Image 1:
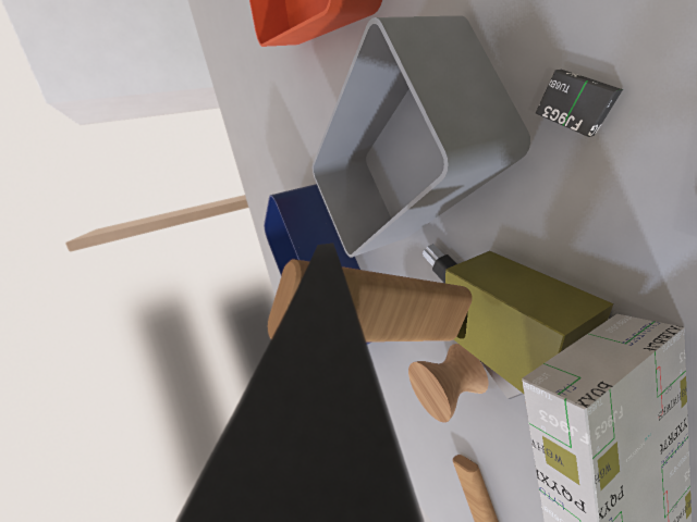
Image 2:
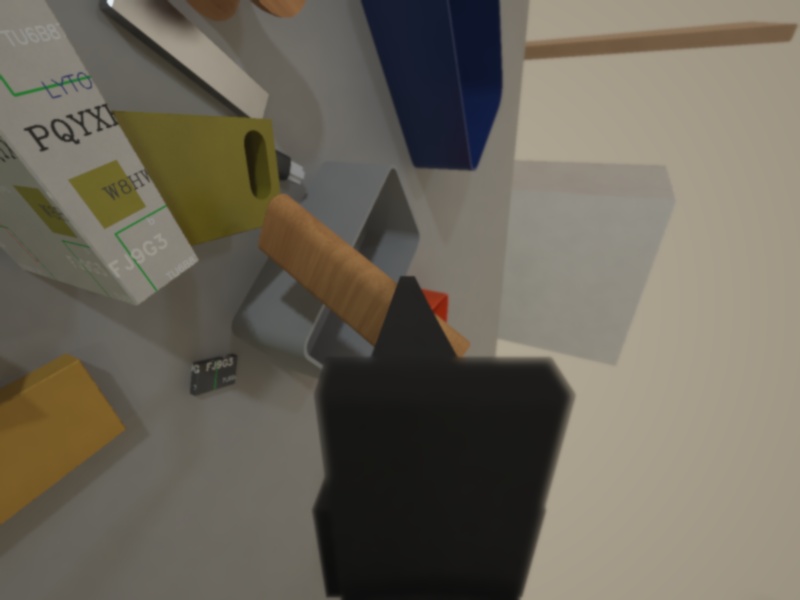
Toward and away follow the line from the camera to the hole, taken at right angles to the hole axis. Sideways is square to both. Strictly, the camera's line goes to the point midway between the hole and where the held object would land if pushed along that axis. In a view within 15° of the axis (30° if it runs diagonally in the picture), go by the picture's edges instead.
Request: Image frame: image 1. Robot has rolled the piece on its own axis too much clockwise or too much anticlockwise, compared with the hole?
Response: anticlockwise
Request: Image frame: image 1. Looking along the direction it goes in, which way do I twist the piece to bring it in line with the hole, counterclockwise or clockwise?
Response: Twist it 1.7° clockwise.
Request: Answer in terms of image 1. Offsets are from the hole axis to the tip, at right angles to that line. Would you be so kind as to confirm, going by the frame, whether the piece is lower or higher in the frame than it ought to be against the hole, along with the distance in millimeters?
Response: Higher, 2.8 mm
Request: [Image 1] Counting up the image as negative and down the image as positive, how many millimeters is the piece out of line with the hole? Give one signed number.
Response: -2.8 mm
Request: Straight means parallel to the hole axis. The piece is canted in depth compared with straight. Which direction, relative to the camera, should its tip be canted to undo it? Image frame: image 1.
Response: Toward the camera
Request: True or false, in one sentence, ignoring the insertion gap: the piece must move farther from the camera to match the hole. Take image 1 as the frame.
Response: True, it must move farther from the camera.
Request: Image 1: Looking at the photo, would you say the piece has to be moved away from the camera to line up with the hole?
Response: Yes
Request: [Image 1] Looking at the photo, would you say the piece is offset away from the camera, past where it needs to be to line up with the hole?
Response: No
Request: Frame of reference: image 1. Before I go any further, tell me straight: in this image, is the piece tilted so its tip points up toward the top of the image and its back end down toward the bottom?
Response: No
